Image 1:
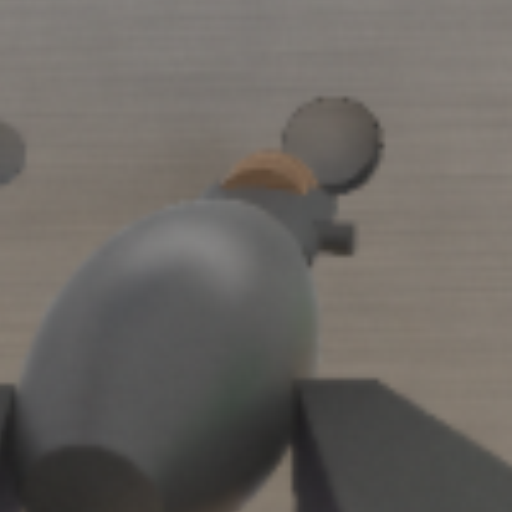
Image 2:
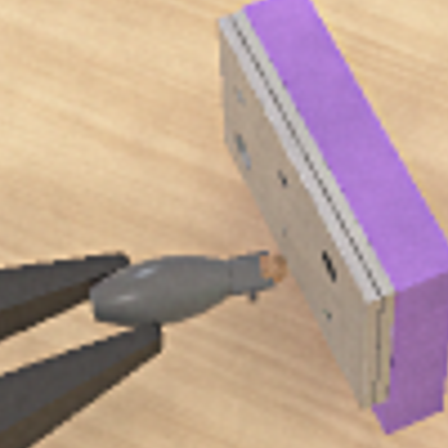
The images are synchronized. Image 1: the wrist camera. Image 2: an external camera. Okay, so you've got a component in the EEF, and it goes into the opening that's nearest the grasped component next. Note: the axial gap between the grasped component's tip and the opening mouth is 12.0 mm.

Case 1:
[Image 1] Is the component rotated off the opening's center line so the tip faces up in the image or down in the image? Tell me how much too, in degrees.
up, 8°
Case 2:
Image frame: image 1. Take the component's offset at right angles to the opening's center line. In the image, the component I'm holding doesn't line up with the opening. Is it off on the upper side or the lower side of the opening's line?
lower
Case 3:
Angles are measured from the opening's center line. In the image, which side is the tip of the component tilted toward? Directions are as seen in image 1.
Right
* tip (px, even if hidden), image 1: x=279, y=184
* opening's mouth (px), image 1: x=331, y=146
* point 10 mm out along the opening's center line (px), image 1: x=341, y=167
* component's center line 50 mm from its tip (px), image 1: x=147, y=414
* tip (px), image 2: x=287, y=265
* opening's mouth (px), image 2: x=329, y=266
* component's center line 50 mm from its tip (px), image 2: x=137, y=296
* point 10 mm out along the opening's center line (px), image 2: x=301, y=277
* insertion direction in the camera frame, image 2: [0.92, -0.34, 0.20]
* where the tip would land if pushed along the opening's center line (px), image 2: x=320, y=252
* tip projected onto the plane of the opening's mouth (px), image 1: x=271, y=158
